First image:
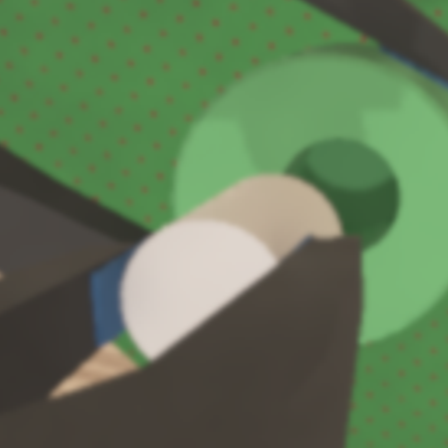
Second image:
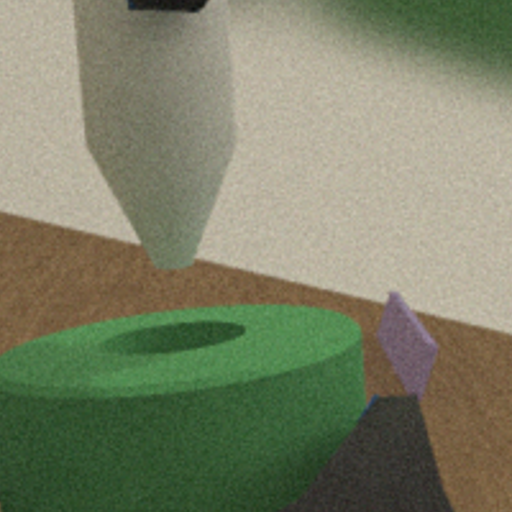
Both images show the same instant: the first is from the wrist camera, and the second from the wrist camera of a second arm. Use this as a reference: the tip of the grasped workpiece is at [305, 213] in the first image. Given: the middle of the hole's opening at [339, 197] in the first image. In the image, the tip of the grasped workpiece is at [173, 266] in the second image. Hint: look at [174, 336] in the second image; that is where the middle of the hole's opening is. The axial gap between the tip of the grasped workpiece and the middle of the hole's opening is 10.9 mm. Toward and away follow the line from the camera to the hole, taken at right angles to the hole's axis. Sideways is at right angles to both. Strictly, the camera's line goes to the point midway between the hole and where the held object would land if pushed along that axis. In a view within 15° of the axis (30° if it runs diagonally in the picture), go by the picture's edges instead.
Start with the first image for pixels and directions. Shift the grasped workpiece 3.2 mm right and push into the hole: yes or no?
No. Tilt the grasped workpiece's tail end 2° right, pivoting on its leading end. Then make that move, and slide it straight in.
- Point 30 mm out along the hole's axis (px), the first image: [298, 243]
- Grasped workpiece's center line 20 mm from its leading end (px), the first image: [267, 246]
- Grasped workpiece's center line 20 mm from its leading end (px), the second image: [162, 124]
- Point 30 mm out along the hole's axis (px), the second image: [156, 131]
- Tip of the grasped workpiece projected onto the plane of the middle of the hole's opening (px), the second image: [180, 340]
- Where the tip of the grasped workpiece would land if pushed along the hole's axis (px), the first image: [319, 198]

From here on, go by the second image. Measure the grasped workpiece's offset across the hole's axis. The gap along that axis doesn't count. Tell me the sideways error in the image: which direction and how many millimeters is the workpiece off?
Right, 0.7 mm

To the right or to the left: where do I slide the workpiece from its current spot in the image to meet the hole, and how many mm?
To the left, 0.7 mm
